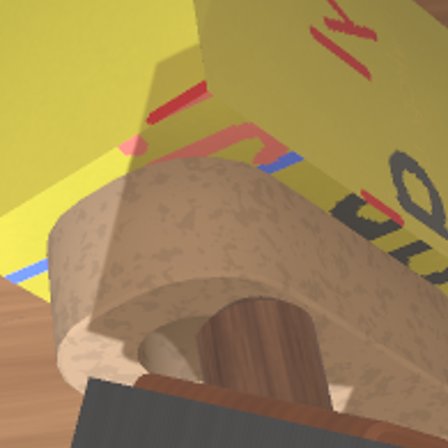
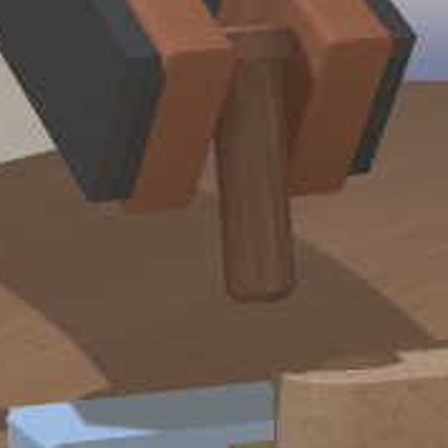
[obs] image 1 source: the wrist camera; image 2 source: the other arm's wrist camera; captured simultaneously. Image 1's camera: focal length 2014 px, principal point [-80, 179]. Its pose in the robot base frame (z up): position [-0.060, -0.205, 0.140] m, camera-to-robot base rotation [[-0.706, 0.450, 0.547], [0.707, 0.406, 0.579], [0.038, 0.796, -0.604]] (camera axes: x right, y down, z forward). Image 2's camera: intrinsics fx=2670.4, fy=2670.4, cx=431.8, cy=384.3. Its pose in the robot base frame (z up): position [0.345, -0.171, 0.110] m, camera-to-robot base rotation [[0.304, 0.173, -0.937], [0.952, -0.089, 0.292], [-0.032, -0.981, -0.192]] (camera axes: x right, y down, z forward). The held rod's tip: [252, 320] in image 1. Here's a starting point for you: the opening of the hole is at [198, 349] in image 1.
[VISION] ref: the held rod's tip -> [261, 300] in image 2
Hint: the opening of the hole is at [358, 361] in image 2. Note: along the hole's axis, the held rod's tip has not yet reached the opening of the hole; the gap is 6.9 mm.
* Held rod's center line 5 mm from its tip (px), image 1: [262, 373]
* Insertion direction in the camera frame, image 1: [-0.04, -0.80, 0.60]
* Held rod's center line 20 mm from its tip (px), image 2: [249, 146]
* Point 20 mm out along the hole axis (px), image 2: [352, 205]
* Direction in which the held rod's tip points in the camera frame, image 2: [0.07, 0.99, 0.15]
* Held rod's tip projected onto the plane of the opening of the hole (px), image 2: [264, 353]
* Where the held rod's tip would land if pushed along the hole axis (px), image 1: [240, 247]

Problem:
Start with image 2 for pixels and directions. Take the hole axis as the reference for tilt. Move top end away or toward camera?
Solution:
toward

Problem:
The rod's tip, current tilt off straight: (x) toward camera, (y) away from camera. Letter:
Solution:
x

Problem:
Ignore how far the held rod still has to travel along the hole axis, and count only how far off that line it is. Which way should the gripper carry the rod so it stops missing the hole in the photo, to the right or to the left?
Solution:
It should carry it to the right.

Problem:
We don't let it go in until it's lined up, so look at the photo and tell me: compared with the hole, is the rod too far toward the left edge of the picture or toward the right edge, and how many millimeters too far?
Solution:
Toward the left edge, 12.1 mm

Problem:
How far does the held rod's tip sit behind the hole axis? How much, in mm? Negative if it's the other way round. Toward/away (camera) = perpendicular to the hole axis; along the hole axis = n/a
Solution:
+9.1
